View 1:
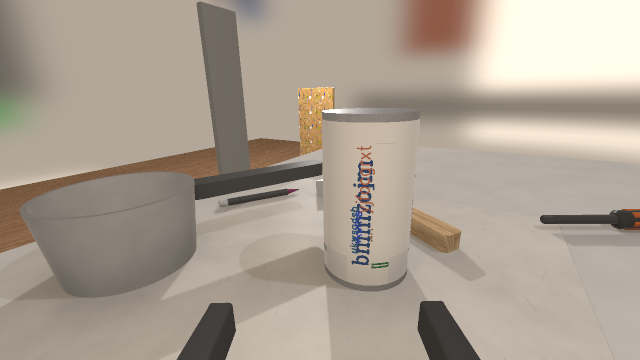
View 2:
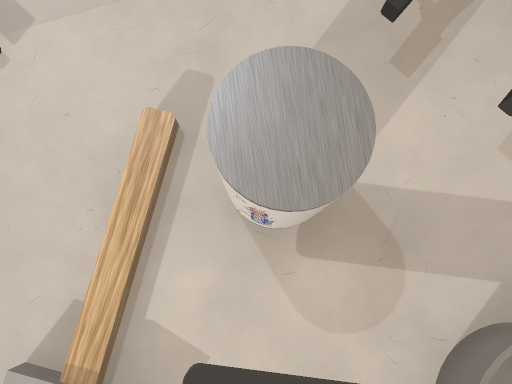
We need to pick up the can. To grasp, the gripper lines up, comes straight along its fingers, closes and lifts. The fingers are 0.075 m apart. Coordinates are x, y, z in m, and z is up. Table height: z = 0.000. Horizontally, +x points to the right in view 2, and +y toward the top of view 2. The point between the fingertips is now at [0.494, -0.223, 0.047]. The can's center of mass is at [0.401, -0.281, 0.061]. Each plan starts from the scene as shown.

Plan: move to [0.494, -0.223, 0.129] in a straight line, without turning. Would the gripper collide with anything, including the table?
No.

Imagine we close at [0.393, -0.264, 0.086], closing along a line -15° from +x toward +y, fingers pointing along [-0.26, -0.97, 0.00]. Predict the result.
A finger hits the can on the way in.

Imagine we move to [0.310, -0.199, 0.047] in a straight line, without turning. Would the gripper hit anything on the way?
No
